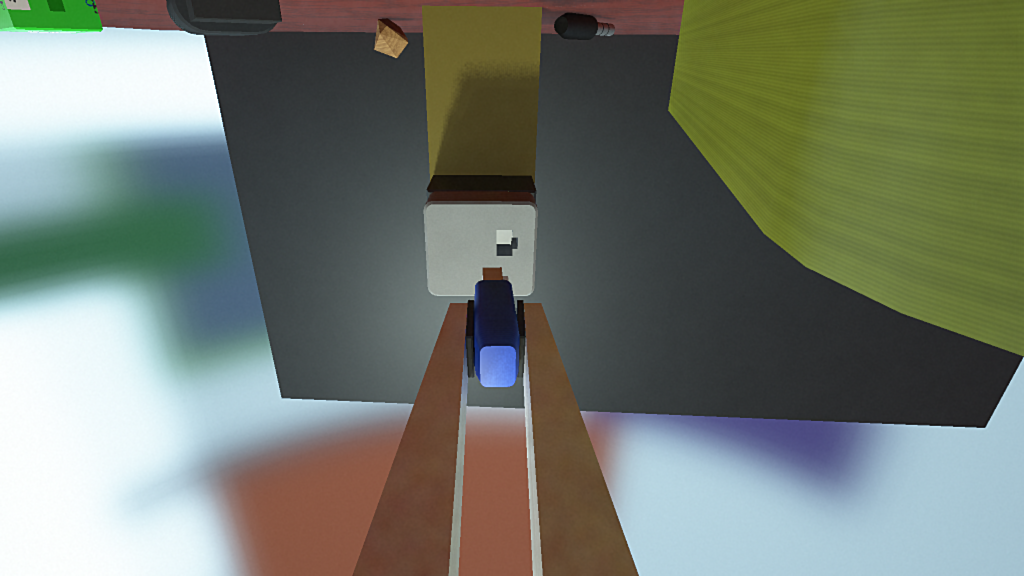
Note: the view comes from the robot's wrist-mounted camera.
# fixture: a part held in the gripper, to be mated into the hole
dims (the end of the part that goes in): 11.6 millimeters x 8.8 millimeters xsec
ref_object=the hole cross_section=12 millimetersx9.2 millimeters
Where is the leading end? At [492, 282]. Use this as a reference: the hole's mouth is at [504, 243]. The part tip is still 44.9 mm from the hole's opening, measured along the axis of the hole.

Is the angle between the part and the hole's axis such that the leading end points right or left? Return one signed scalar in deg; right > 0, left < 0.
-1
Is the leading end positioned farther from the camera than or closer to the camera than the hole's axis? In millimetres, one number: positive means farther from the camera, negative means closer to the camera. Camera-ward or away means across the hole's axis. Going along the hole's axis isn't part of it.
-2
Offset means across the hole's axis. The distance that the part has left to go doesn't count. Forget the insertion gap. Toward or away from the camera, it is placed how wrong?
Too much toward the camera
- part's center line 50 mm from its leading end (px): [497, 364]
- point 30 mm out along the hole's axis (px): [506, 270]
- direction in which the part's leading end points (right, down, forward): [-0.04, -0.43, 0.90]
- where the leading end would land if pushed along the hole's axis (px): [491, 238]
